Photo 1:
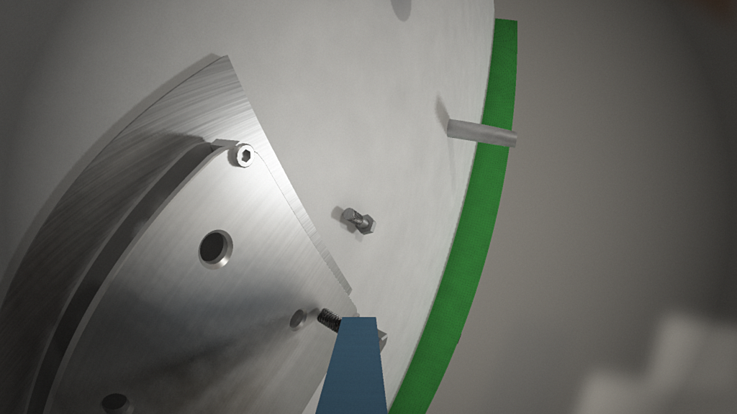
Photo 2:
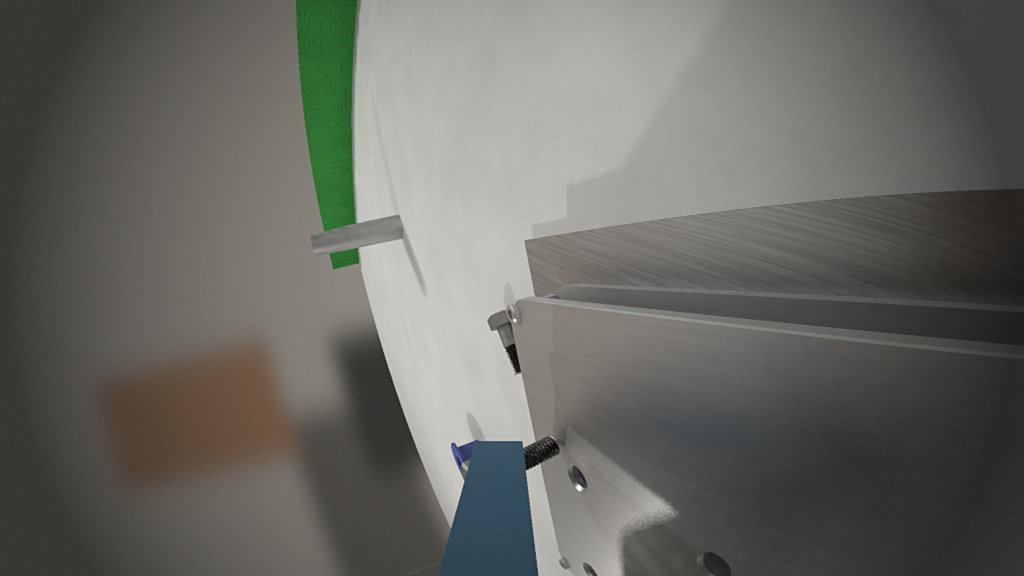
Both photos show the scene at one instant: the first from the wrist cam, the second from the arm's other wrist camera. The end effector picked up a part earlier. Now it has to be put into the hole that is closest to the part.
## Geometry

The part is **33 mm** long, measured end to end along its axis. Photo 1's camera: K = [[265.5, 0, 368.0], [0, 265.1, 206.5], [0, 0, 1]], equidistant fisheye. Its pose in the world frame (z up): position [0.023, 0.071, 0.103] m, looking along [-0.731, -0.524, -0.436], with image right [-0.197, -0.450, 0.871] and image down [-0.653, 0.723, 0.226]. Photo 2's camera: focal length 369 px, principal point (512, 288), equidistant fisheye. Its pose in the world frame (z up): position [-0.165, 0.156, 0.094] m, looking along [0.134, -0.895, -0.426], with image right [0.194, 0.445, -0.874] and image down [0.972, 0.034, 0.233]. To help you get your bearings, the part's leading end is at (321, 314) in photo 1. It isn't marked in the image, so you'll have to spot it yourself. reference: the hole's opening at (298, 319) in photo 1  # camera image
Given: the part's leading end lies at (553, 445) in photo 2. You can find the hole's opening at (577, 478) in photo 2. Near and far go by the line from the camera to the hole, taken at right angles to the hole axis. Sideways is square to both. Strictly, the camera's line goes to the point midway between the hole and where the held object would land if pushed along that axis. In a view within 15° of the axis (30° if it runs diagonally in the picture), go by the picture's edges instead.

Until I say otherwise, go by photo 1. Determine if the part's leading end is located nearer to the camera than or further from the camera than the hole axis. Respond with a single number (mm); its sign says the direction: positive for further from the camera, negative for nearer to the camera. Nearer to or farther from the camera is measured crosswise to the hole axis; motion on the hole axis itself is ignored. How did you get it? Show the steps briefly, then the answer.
Photo 1: tip at (321, 314), hole at (298, 319)
Photo 2: tip at (553, 445), hole at (577, 478)
Let g be the gap along the axis, d the offset away from photo 1's camera, and s the offset downward in photo 1
s ≈ -7.5 mm
In photo 1 it looks 8.2 mm out along the axis: 0.86 g + 0.51 d + 0.02 s = 8.2
In photo 2 it looks -14.6 mm across the axis (down is positive): -0.79 d + 0.61 s = -14.6
Solving: g = 2.2 mm, d = 12.7 mm
Final answer: 12.7
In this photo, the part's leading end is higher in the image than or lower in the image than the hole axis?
higher
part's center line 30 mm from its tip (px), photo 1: (375, 345)
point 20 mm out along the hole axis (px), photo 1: (335, 340)
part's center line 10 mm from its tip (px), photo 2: (530, 456)
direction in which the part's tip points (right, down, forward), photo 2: [0.85, -0.20, 0.49]
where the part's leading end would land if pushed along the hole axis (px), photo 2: (558, 442)
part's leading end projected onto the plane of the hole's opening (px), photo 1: (318, 312)
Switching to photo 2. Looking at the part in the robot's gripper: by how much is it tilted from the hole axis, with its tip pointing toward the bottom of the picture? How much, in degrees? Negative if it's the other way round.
-1
